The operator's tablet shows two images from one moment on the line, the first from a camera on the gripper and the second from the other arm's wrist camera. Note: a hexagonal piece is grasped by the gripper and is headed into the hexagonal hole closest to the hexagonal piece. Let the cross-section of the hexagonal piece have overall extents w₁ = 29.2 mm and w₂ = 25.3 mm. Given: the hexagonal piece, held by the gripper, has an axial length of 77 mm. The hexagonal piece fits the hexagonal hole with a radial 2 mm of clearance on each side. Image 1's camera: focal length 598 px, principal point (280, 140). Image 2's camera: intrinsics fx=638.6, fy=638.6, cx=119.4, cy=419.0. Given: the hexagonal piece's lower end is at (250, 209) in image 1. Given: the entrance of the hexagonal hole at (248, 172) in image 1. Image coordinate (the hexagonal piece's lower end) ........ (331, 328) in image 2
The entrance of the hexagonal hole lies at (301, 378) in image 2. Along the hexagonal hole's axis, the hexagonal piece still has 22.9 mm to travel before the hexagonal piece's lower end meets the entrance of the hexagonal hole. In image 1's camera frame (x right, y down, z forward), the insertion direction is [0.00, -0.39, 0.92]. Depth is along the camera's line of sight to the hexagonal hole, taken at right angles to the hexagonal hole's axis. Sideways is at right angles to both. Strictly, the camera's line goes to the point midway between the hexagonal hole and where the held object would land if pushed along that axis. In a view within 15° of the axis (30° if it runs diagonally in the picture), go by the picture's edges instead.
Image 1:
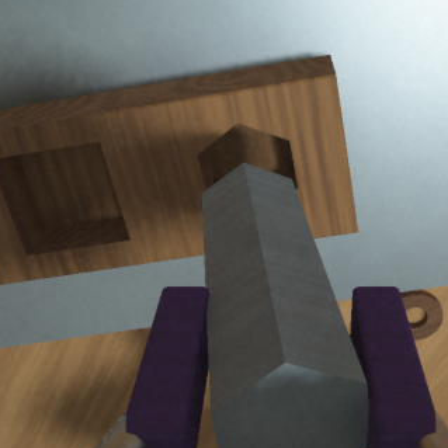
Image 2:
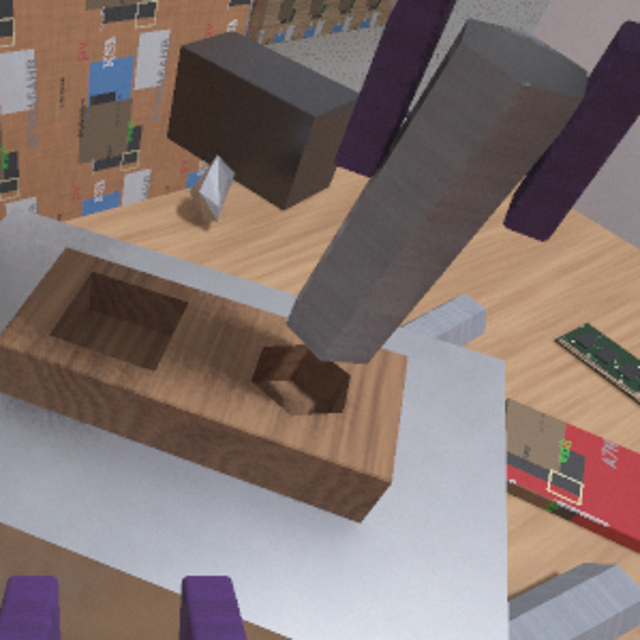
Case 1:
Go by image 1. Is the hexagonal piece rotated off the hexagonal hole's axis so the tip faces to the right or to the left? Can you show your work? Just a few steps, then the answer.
Tip at (250, 209)
50 mm back along its center line: (273, 324)
If it were straight, that would be at (238, 329)
The difference has a component of 33.5 px to the right
At about 4.88 px/mm, that's 33.5 / 4.88 = 6.9 mm
Its rear end leans asin(6.9 / 50) = 8° that way, so its tip points to the left
=> left
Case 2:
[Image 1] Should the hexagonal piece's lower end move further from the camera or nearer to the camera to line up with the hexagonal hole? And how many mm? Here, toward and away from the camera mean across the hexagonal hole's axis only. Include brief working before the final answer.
Image 1: tip at (250, 209), hexagonal hole at (248, 172)
Image 2: tip at (331, 328), hexagonal hole at (301, 378)
Let g be the gap along the axis, d the offset away from image 1's camera, and s the offset to the right in image 1
s ≈ 1.7 mm
In image 1 it looks 10.3 mm out along the axis: 0.44 g + 0.9 d - 0.01 s = 10.3
In image 2 it looks 16.3 mm out along the axis: 0.73 g - 0.67 d - 0.12 s = 16.3
Solving: g = 22.9 mm, d = 0.3 mm
=> 0.3 mm nearer
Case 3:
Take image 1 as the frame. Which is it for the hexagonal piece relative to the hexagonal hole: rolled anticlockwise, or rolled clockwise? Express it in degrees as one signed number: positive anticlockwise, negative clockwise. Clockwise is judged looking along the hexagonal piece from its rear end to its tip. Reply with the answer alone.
-4
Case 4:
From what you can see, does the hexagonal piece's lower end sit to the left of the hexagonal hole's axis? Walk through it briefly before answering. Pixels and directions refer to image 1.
Tip at (250, 209), hexagonal hole at (248, 172)
Gap along the axis ≈ 22.9 mm
Pushed straight in, it lands at (253, 173)
Its miss has a component of 5.5 px to the right
Scale that way ≈ 3.16 px/mm
Offset = 5.5 / 3.16 = 1.7 mm
=> no
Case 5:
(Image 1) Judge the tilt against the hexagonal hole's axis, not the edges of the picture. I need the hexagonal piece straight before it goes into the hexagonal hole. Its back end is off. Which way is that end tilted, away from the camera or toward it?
Toward the camera.
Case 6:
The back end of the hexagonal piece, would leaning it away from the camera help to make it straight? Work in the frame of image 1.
Yes
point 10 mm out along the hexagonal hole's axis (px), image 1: (246, 186)
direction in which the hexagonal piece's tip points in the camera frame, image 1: [-0.14, -0.37, 0.92]
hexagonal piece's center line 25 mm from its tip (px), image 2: (378, 262)
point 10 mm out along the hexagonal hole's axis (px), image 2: (312, 356)
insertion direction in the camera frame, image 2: [-0.09, 0.62, 0.78]
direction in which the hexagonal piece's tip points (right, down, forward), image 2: [-0.22, 0.56, 0.80]
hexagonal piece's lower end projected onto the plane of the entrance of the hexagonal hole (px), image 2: (306, 381)
